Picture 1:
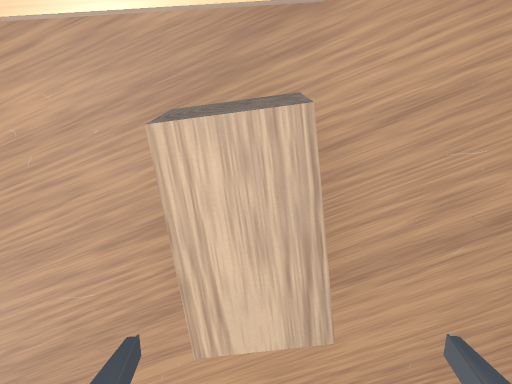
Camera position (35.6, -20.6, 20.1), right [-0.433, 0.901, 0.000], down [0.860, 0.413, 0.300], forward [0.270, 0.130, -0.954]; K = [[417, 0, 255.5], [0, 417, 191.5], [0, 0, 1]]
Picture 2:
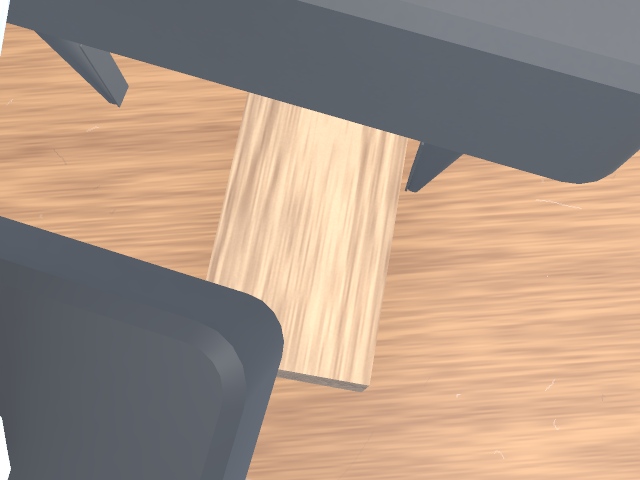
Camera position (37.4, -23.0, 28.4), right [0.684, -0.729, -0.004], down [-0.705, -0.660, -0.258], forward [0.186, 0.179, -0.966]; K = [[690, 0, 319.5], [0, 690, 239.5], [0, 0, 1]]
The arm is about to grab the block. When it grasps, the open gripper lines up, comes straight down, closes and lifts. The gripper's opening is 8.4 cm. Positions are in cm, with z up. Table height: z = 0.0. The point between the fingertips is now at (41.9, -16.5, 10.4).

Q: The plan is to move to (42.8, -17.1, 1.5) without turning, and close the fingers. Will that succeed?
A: Yes

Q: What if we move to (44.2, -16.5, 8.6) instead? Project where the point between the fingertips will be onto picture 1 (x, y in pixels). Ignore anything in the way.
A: (257, 362)

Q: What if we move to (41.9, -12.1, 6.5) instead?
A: (387, 318)

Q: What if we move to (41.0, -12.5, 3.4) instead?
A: (368, 258)

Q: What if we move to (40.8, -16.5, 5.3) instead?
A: (295, 235)

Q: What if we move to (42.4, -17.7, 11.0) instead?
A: (244, 356)

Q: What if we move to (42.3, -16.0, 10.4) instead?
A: (303, 360)

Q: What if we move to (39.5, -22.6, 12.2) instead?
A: (81, 199)
